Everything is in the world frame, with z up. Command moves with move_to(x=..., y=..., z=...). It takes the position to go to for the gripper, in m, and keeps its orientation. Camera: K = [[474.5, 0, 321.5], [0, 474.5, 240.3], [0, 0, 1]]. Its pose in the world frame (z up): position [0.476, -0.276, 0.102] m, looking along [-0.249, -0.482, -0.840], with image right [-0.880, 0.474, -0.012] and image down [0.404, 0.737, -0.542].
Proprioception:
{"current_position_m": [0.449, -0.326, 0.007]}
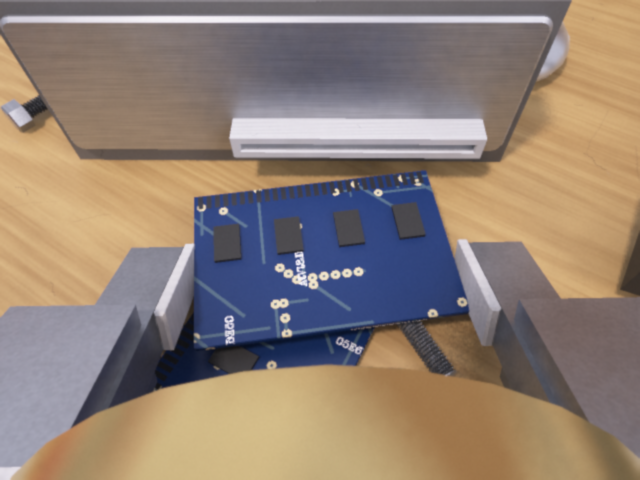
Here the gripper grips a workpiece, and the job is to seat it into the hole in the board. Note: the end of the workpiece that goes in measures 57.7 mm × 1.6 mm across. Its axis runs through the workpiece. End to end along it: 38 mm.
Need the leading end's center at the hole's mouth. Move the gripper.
move_to(x=0.435, y=-0.328, z=0.011)
